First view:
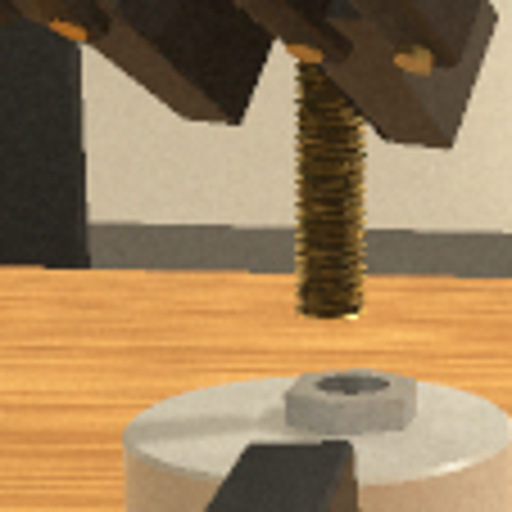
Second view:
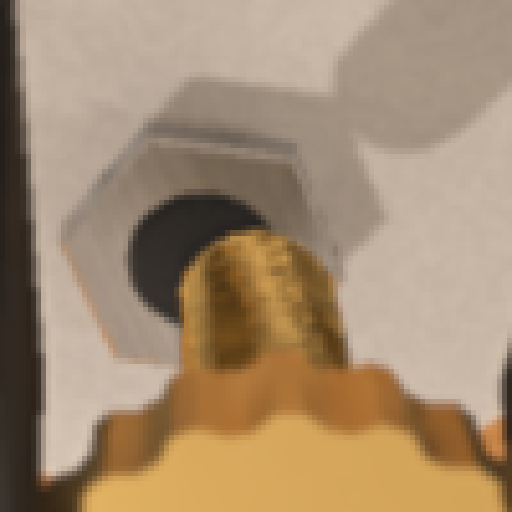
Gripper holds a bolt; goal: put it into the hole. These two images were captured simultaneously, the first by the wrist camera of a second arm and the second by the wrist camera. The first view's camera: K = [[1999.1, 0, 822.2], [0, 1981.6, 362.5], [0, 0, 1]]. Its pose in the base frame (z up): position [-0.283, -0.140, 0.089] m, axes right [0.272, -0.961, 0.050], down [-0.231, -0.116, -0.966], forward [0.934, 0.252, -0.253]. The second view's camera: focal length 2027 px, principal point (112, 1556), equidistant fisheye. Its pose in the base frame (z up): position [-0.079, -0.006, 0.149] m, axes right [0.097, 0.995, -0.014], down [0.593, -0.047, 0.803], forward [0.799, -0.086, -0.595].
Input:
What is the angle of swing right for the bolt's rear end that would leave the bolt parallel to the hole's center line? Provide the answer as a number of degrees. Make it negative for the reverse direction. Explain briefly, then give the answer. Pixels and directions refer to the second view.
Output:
Tip at (258, 300)
30 mm back along its center line: (277, 477)
If it were straight, that would be at (285, 477)
The difference has a component of 8.3 px left
At about 19.89 px/mm, that's 8.3 / 19.89 = 0.4 mm
Its rear end leans asin(0.4 / 30) = 1° that way, so its tip points right
=> 1

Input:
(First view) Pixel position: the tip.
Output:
(330, 313)

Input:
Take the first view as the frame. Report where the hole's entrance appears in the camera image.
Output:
(352, 384)

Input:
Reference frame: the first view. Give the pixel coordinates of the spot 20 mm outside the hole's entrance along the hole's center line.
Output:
(350, 247)

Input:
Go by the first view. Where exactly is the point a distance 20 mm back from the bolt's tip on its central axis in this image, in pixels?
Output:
(330, 174)

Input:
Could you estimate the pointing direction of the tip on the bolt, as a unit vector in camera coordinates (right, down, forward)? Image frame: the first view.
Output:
[-0.06, 0.96, 0.26]

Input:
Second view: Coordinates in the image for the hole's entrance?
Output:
(203, 260)

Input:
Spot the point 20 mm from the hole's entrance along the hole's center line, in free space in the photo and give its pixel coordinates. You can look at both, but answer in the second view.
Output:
(211, 354)

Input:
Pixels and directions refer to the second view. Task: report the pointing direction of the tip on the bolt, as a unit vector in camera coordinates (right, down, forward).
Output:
[0.03, -0.80, 0.60]

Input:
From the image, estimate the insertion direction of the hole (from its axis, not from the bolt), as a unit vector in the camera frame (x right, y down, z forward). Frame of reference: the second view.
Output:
[0.01, -0.80, 0.60]

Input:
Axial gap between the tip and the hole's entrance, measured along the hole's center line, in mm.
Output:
10.0 mm

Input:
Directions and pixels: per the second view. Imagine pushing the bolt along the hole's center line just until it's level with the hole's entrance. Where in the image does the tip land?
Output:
(251, 257)

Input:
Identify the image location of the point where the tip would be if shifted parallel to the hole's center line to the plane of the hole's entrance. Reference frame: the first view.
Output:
(331, 381)

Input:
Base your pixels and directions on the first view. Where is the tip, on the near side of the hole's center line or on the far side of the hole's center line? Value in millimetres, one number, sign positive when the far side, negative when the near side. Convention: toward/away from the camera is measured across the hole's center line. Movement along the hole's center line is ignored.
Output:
1.5
